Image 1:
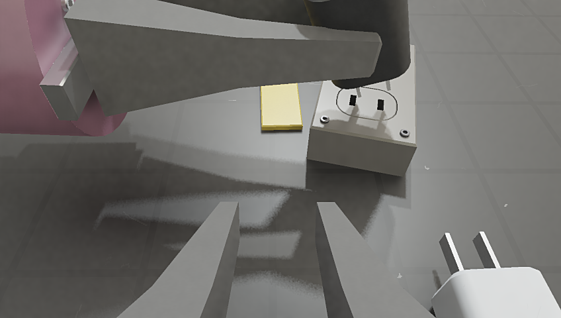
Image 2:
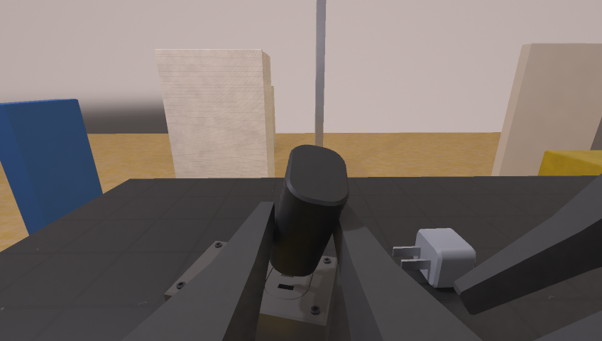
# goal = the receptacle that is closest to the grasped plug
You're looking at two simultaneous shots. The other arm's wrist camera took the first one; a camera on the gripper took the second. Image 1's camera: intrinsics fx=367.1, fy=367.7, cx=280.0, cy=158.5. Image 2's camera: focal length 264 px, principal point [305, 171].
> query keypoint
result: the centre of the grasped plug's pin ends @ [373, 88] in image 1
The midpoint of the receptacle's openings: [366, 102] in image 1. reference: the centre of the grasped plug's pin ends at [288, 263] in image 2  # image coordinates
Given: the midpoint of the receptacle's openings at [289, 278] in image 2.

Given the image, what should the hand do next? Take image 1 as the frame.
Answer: Swing the grasped plug's back end 15° to the right and 19° away from the viewer, pivoting on its tip. Twist it 13° clockwise, as seen from its back end. Shift the grasped plug 0.0013 m to the left and 0.0010 m toward the viewer. Then slide it straight in.
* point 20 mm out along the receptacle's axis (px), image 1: [376, 65]
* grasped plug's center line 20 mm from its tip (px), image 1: [367, 59]
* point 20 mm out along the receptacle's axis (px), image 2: [288, 244]
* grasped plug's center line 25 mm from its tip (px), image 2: [298, 233]
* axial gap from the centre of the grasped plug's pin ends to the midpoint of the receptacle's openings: 0.0075 m
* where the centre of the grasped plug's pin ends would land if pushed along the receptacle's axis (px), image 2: [288, 275]
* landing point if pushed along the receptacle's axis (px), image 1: [369, 101]
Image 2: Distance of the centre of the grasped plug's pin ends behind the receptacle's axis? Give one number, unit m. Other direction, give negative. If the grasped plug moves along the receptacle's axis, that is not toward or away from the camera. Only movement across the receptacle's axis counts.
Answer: 0.0016
